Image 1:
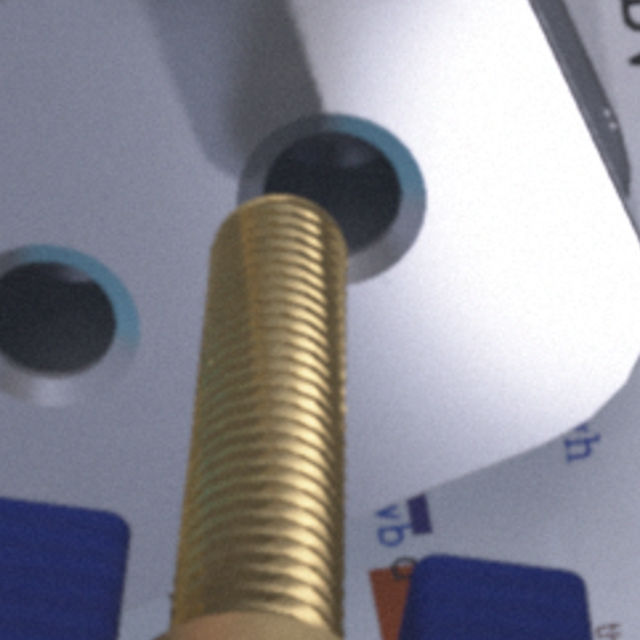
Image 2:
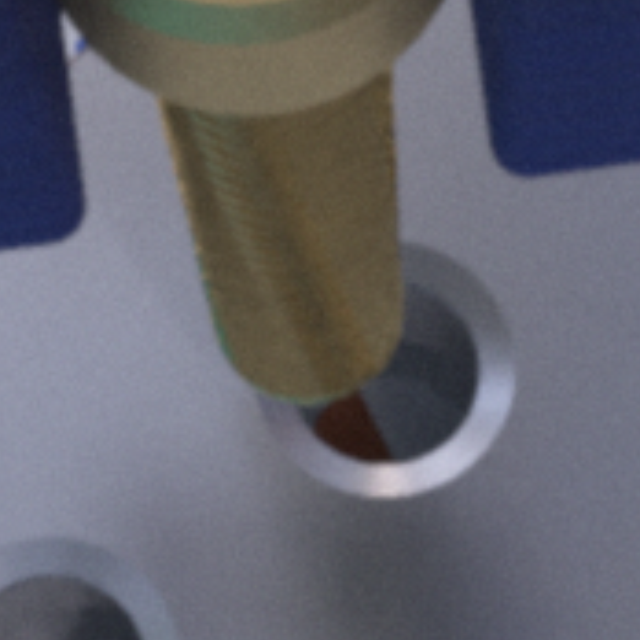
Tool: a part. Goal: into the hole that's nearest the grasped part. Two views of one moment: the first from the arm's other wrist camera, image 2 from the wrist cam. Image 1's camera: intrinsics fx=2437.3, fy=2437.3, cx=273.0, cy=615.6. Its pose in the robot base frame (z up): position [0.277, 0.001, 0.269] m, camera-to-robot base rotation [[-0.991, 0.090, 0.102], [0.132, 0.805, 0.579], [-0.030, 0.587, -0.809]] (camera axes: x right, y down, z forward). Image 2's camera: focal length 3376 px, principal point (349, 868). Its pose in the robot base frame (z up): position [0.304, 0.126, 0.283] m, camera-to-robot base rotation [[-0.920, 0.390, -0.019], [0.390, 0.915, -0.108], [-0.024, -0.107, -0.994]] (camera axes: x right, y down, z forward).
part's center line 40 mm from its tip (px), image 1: (259, 577)
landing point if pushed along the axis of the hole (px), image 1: (283, 187)
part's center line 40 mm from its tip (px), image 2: (270, 42)

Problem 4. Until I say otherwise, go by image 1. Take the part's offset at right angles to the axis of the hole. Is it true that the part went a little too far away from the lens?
No

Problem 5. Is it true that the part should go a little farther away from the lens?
Yes
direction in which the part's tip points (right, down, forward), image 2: [0.02, 0.11, 0.99]
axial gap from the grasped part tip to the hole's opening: 11 mm
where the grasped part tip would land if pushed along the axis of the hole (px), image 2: (314, 366)
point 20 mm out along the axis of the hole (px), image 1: (328, 333)
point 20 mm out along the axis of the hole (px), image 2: (378, 263)
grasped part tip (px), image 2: (307, 314)
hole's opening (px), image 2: (384, 367)

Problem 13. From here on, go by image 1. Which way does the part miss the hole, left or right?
left
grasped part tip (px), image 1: (279, 254)
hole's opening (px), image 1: (332, 201)
